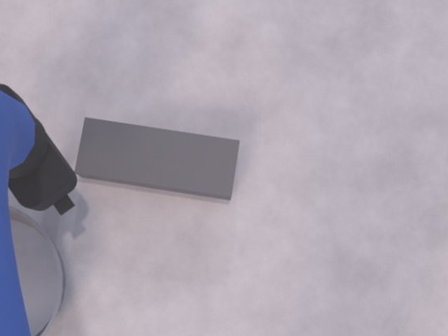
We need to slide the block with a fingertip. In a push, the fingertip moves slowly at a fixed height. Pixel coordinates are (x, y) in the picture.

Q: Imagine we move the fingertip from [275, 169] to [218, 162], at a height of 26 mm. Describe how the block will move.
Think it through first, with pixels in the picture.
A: In the picture, it goes mostly left.
The center of mass is at [158, 159].
The push's line passes through the center of mass.
Pushing left, through the center of mass, slides it with almost no turn.
Answer: It slides along with almost no turn.
